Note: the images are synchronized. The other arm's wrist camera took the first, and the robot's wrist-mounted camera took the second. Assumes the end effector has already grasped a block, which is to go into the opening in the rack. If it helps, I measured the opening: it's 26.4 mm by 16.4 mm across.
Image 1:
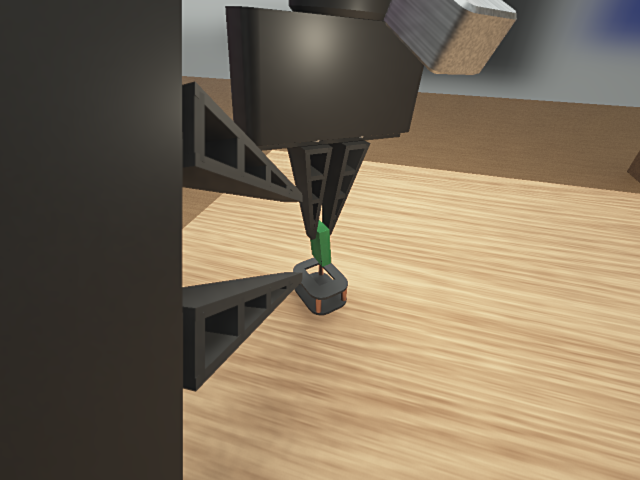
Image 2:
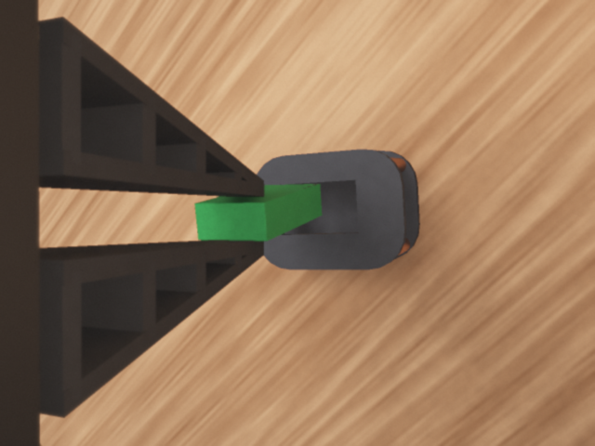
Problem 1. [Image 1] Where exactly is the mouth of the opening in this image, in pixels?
[319, 273]
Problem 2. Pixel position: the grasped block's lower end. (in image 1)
[321, 258]
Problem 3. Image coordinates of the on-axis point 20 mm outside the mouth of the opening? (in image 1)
[319, 256]
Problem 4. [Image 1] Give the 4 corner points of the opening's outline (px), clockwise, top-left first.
[304, 268], [319, 262], [335, 279], [319, 286]
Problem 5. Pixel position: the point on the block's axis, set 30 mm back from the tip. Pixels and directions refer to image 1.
[319, 231]
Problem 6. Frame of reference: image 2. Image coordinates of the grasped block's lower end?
[290, 199]
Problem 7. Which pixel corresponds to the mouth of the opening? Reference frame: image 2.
[317, 208]
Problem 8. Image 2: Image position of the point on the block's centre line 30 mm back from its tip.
[242, 217]
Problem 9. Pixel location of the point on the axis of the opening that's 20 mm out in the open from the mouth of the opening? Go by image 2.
[291, 212]
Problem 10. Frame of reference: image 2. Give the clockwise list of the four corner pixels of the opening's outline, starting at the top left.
[277, 184], [355, 179], [358, 233], [281, 235]
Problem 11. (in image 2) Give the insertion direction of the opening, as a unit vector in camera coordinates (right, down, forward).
[0.40, -0.09, 0.91]
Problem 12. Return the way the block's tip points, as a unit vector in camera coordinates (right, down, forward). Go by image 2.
[0.39, -0.18, 0.90]
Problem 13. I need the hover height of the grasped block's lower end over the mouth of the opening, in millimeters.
13.8 mm
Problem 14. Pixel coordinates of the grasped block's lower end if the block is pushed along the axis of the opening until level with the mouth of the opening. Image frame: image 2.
[308, 197]
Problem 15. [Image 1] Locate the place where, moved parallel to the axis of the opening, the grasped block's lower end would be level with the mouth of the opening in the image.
[321, 270]
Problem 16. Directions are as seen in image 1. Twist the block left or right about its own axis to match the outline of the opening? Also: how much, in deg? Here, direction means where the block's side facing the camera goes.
Right, 2 degrees
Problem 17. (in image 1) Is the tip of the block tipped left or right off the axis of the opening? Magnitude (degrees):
Right, 4 degrees
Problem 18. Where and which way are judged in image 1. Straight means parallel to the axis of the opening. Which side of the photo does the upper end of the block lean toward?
The left.
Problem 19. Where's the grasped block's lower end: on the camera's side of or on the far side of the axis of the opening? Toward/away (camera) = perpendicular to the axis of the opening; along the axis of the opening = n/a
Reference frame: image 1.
Far side
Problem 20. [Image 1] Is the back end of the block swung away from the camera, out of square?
No
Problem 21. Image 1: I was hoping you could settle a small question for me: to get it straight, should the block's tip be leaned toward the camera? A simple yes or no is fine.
Yes
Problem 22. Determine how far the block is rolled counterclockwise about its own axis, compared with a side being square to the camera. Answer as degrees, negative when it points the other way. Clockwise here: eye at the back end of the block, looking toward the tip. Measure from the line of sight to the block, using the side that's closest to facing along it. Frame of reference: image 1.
+26
